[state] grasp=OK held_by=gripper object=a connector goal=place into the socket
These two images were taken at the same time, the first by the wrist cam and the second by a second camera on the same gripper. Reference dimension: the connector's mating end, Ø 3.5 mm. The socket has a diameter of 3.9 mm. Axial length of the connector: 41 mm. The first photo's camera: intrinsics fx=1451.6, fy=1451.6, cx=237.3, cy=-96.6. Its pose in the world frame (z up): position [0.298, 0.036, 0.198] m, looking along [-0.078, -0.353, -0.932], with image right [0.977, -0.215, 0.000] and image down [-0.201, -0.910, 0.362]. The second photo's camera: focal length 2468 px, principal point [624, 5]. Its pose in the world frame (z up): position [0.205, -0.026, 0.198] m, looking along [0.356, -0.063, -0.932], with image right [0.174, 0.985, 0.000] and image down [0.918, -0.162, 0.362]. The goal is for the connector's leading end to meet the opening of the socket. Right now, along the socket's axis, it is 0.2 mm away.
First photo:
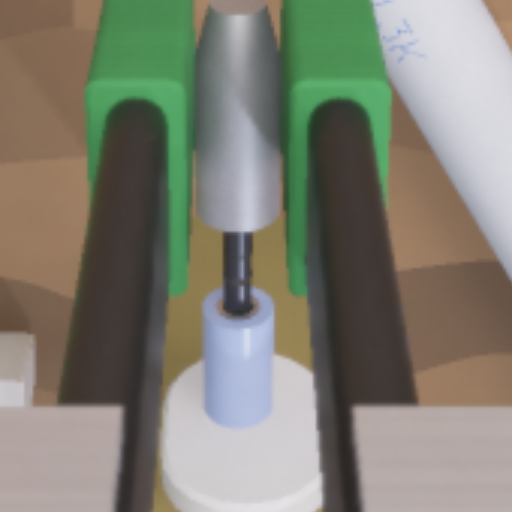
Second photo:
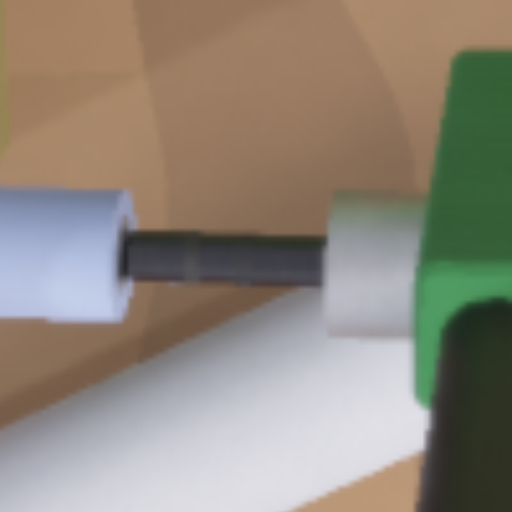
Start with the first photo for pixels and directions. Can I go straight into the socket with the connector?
Yes. It's lined up and straight, so guide it straight in.
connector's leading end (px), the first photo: [237, 305]
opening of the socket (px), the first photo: [238, 306]
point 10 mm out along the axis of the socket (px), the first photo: [238, 237]
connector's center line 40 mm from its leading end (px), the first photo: [237, 11]
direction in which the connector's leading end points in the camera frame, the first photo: [0.00, 0.93, 0.36]
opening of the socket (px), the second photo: [122, 255]
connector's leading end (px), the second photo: [125, 255]
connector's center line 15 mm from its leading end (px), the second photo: [347, 263]
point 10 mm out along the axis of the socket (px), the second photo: [271, 261]
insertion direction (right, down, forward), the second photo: [-1.00, -0.04, -0.02]
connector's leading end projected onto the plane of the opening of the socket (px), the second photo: [122, 255]
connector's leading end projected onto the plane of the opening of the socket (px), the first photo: [237, 306]
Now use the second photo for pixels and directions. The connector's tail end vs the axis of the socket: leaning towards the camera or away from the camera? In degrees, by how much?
0°
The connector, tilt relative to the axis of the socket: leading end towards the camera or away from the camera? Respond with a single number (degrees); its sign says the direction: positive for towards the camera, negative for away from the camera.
0
